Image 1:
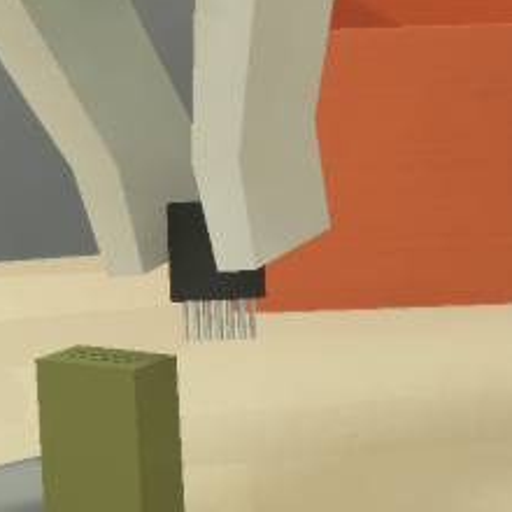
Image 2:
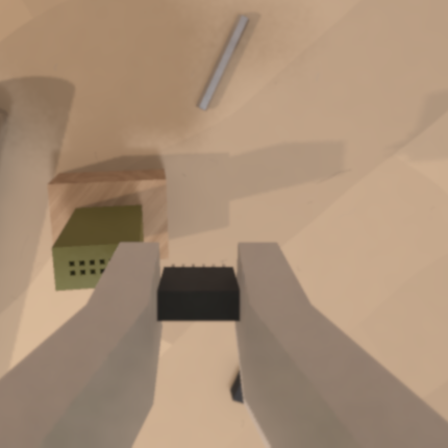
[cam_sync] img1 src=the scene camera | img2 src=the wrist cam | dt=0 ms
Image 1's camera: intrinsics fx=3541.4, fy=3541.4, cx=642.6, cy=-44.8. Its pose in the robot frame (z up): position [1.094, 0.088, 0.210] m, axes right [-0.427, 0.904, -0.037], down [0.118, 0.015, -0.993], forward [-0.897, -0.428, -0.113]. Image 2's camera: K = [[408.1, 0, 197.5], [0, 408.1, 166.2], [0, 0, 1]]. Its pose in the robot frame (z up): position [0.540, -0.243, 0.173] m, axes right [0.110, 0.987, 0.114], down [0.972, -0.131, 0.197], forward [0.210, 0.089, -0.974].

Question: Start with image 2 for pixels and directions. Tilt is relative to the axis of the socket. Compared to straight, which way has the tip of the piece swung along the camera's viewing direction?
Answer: Away from the camera
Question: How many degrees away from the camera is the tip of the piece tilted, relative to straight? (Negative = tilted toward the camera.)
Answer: 8.9°
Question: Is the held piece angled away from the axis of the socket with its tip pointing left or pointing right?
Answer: right
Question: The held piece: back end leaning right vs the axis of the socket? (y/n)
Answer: no
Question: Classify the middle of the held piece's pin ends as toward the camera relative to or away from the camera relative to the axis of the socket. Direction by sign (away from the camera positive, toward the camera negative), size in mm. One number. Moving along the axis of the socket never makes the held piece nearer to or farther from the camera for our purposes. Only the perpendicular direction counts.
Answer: -1.1
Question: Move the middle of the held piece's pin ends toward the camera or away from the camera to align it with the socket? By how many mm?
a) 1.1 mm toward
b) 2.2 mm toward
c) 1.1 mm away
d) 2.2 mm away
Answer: c
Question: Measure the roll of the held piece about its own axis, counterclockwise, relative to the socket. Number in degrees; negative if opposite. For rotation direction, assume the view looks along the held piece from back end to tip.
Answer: -1.5
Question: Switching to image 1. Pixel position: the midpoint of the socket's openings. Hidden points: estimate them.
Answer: (105,357)
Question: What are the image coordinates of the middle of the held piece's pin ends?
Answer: (219,339)
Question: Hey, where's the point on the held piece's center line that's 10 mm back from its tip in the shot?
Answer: (217,281)
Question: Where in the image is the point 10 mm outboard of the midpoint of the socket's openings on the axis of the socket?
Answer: (102,301)
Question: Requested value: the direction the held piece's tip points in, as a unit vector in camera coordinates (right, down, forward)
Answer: [0.05, 1.00, -0.08]
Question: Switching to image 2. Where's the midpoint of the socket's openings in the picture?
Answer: (97,266)
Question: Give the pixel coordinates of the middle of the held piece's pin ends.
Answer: (198,270)
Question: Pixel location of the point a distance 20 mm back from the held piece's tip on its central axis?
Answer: (198,299)
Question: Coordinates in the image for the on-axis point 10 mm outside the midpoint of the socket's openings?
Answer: (92,285)
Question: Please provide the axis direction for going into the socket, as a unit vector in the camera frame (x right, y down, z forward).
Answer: [-0.11, -0.20, 0.97]
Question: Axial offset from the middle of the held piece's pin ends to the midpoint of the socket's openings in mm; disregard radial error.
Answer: 5.3 mm
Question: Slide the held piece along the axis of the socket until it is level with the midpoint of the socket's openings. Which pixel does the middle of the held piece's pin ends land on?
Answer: (196,261)
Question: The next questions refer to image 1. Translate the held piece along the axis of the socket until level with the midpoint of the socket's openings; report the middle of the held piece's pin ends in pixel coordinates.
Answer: (221,370)
